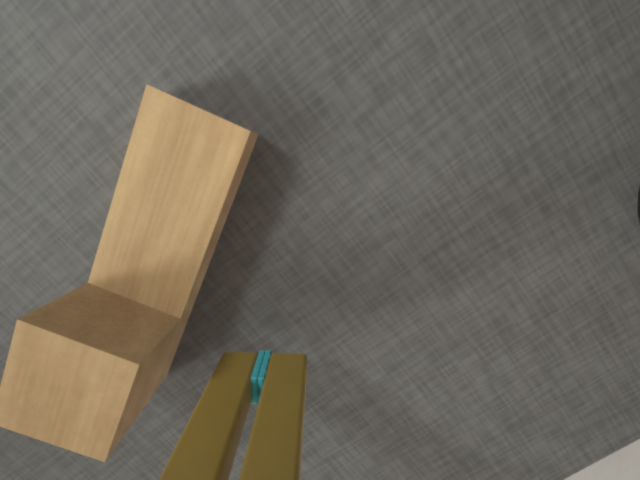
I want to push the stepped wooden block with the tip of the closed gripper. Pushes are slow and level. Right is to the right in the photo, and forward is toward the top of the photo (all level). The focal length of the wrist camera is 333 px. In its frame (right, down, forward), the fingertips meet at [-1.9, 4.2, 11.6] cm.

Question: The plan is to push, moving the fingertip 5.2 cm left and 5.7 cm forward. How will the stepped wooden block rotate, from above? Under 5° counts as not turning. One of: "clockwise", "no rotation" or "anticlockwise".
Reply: anticlockwise

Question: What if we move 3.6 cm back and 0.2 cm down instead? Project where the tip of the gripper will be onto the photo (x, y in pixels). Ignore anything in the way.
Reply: [270, 442]

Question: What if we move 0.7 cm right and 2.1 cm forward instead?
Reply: [285, 305]
